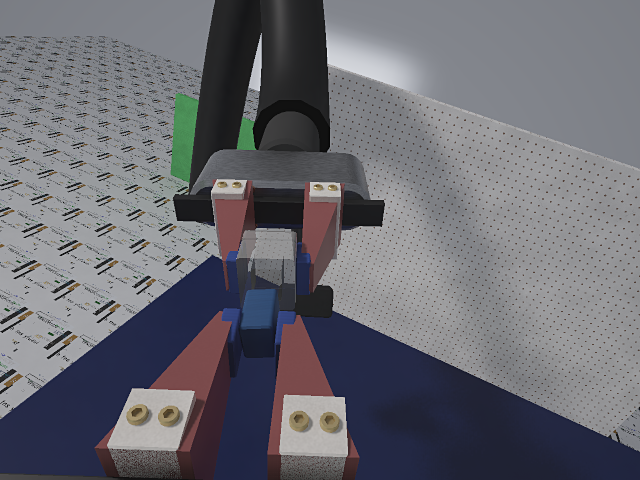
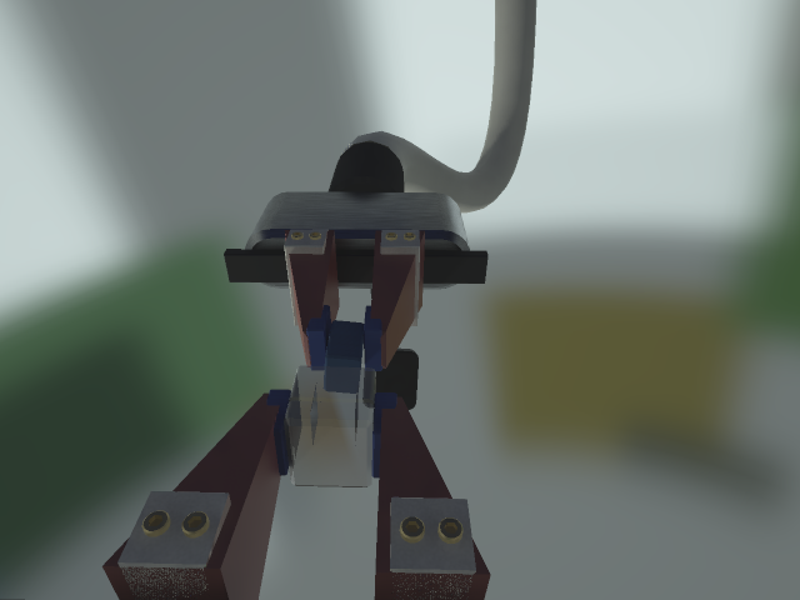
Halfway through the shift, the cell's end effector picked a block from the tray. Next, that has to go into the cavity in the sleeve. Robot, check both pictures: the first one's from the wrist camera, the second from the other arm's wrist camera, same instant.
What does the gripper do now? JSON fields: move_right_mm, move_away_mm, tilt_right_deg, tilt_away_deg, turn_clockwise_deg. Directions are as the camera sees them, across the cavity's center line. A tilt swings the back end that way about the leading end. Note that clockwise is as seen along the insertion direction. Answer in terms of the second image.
{"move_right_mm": -0.4, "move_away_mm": -0.2, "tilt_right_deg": 0, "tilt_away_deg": 0, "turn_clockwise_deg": 5}
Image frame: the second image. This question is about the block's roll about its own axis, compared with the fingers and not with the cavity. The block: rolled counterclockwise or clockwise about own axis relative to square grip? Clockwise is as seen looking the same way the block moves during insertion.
counterclockwise
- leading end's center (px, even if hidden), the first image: (264, 303)
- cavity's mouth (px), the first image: (266, 285)
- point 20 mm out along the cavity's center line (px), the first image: (261, 316)
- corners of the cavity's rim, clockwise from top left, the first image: (250, 268), (281, 269), (282, 300), (252, 300)
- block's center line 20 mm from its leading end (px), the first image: (258, 339)
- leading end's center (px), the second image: (342, 376)
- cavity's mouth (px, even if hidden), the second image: (337, 400)
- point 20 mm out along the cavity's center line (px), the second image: (342, 362)
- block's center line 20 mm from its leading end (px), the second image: (346, 341)
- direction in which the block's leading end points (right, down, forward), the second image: [0.00, 0.55, -0.83]
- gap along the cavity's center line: 12.5 mm
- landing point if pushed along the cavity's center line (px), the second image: (338, 401)
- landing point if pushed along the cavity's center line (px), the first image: (267, 285)
